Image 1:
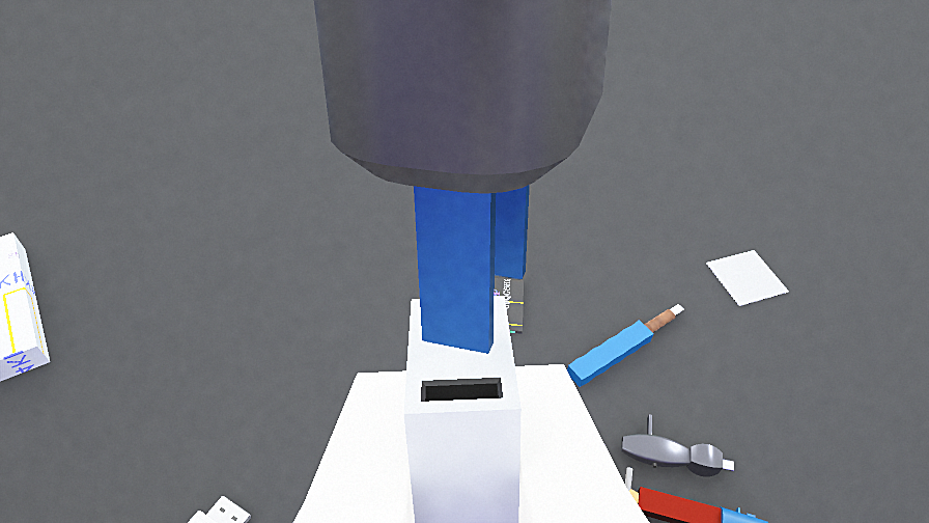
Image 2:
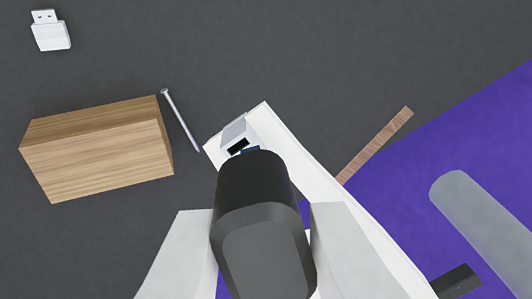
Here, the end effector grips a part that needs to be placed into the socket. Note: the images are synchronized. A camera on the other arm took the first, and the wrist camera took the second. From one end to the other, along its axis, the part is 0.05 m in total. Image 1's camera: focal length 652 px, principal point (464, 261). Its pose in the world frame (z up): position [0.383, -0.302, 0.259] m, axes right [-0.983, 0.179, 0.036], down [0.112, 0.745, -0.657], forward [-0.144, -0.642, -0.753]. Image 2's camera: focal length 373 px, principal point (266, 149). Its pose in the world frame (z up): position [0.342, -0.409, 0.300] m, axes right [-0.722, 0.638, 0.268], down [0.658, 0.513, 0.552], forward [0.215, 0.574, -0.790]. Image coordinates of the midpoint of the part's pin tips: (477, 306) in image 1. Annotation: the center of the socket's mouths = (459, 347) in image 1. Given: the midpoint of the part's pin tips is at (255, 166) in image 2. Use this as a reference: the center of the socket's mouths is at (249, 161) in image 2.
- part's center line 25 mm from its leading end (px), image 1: (478, 46)
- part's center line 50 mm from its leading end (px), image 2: (266, 269)
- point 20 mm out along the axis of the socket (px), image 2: (249, 188)
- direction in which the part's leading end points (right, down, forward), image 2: [-0.07, -0.36, 0.93]
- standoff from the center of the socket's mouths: 6 mm
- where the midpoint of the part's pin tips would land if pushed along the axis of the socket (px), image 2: (255, 159)
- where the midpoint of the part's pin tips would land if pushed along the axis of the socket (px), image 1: (478, 351)
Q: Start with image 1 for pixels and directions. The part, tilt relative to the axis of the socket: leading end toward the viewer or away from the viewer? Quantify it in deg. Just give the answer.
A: 0°
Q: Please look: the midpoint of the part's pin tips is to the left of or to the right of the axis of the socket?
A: right
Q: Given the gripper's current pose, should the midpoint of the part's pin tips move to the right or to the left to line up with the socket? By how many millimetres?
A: left, 2 mm
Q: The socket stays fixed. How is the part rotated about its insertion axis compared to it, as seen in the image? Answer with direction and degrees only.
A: clockwise 20 degrees
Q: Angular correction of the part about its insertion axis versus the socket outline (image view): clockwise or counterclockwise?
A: counterclockwise
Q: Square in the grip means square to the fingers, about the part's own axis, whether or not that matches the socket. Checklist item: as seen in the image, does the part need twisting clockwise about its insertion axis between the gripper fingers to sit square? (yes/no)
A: Yes
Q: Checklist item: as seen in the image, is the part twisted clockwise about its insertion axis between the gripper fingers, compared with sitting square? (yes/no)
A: No
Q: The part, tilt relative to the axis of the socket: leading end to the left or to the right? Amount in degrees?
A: left, 1°
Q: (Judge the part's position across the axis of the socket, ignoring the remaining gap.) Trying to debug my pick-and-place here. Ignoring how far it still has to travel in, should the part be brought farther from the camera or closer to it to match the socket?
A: Farther
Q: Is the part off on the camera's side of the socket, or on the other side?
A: the camera's side
